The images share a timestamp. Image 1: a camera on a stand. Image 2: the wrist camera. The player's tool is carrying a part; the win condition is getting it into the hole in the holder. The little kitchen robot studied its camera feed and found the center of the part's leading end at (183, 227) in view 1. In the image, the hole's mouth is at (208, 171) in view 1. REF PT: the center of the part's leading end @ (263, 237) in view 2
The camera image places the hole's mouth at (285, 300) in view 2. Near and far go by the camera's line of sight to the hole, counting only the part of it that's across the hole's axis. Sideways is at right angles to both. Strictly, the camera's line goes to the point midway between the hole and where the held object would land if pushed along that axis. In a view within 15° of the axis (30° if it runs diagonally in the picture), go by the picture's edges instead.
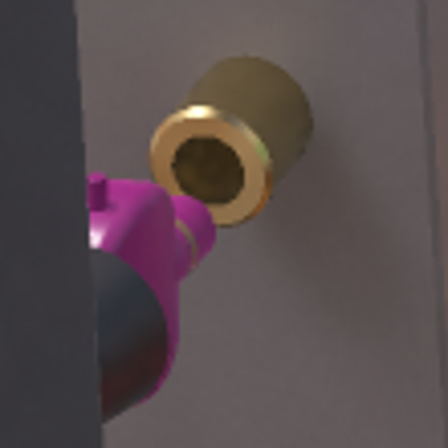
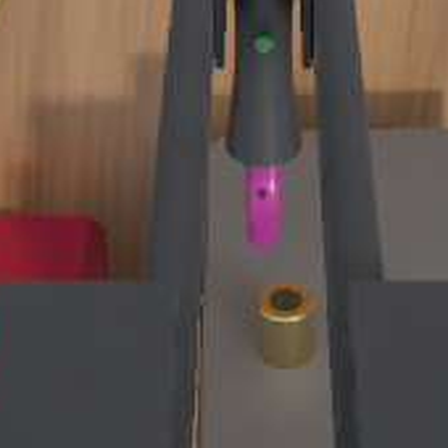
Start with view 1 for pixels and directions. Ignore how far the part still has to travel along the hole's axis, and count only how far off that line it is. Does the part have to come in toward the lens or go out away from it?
out
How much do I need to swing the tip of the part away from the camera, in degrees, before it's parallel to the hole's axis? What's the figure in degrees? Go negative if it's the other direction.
-3
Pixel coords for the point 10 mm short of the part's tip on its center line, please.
(122, 288)
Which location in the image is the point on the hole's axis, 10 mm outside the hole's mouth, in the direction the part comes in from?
(154, 239)
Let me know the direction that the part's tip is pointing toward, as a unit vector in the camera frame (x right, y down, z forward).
[0.32, -0.45, 0.84]
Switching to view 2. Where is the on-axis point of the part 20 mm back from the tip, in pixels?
(263, 118)
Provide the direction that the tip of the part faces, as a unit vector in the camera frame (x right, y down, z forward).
[0.00, 0.90, 0.44]
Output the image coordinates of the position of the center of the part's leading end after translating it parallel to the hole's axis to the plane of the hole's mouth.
(264, 310)
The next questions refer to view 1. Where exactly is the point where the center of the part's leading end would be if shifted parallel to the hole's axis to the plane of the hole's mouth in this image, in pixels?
(250, 141)
